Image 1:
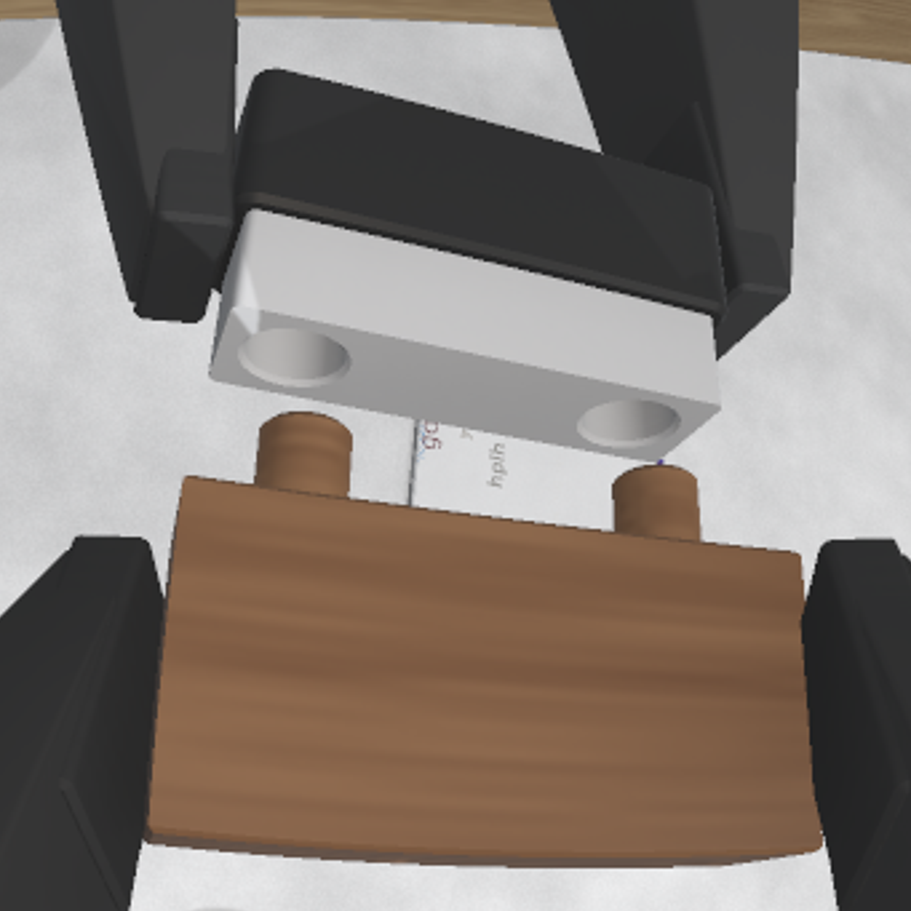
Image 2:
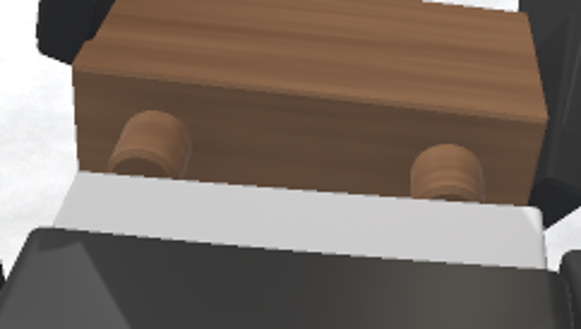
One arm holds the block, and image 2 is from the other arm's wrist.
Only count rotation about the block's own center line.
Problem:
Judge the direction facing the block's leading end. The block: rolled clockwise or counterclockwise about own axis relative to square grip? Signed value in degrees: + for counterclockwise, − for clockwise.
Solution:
18
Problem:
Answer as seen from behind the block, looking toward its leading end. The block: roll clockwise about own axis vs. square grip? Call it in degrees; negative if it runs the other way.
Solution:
18
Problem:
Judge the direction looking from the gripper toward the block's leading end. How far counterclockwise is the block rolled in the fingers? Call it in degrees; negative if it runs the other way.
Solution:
-18
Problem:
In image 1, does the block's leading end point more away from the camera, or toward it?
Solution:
away
